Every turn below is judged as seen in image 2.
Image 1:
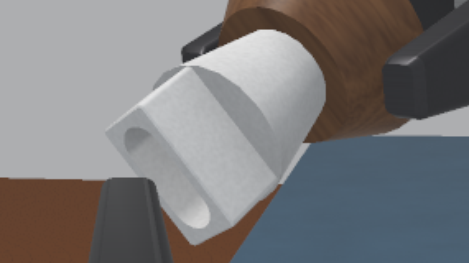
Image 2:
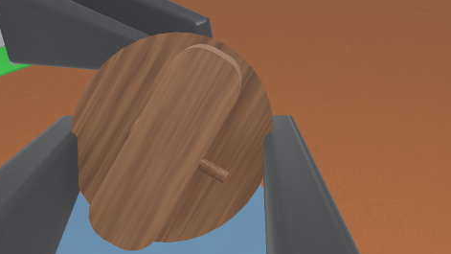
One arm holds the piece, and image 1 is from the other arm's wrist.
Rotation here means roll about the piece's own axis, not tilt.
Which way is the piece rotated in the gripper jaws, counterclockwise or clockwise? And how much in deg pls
clockwise, 30 deg
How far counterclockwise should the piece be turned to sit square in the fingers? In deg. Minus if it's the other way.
30
